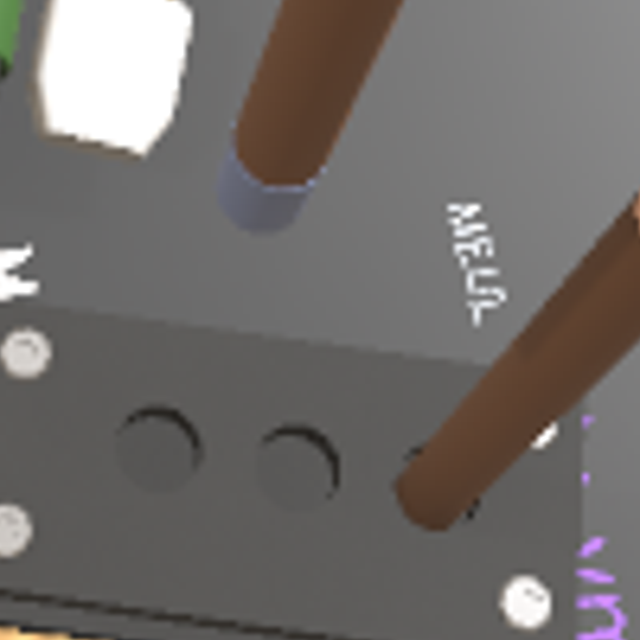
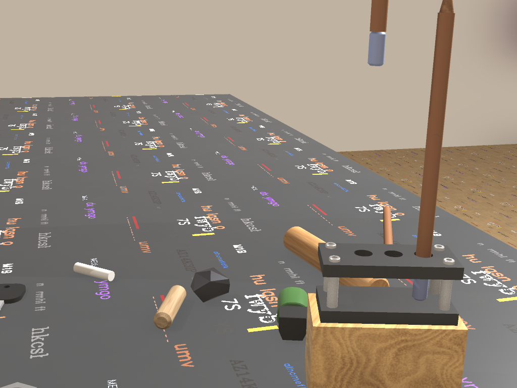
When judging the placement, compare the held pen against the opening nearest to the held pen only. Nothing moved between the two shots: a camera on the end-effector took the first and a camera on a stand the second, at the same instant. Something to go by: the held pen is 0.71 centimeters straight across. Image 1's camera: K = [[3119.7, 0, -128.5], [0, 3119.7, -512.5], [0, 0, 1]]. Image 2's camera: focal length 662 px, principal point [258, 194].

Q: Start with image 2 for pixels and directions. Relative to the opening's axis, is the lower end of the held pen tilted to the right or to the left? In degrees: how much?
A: 0°

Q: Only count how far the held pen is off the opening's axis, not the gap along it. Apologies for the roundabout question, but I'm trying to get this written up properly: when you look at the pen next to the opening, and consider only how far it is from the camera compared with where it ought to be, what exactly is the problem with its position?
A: It's too far from the camera

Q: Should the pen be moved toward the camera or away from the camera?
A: toward the camera

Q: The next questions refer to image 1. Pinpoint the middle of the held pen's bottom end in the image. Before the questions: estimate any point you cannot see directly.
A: [260, 192]

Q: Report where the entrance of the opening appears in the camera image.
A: [158, 449]

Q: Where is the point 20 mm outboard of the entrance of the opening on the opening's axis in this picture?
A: [175, 411]

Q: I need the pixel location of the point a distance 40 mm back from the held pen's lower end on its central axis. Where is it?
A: [326, 36]

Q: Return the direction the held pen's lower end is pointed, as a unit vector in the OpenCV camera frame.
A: [0.00, 0.46, 0.89]

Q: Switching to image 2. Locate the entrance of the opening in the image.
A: [363, 253]

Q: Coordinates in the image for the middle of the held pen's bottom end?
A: [375, 65]

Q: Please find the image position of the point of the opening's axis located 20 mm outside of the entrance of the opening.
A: [366, 212]

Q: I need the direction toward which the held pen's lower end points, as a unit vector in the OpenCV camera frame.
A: [-0.02, 0.96, 0.28]

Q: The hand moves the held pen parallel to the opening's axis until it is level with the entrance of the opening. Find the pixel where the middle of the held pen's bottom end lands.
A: [363, 250]

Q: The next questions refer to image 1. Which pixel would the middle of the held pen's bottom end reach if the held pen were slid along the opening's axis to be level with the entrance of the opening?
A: [166, 410]
